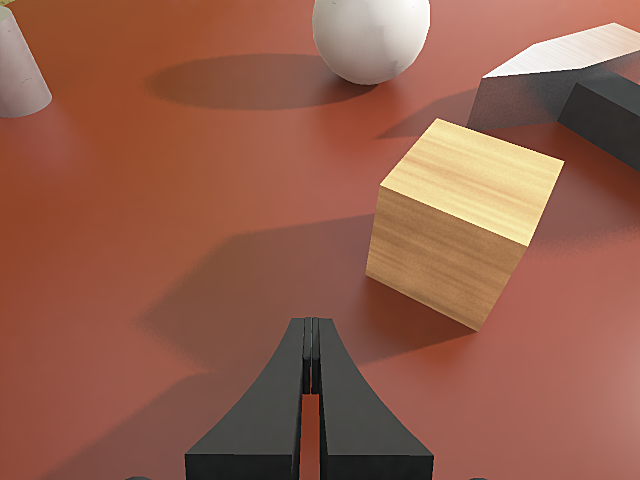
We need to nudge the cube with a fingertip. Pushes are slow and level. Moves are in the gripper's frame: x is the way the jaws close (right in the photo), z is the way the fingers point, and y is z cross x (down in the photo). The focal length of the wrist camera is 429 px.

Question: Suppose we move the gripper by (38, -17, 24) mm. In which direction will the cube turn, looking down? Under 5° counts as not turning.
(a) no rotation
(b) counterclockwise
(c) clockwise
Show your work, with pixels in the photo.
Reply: The push goes from (311, 332) to (425, 256).
In the photo, it goes mostly right.
The center of mass is at (457, 222). Projected to the push's height, it's at (451, 237).
The push's line passes through the center of mass.
Pushing right, through the center of mass, slides it with almost no turn.
Answer: a
